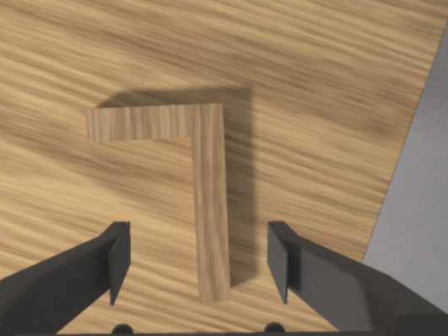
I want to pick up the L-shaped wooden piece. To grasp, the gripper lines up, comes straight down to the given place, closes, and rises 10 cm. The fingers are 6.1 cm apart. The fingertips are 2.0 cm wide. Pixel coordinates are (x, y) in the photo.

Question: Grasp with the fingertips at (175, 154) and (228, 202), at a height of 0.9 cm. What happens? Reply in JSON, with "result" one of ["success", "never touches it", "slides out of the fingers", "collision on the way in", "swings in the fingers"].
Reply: {"result": "collision on the way in"}
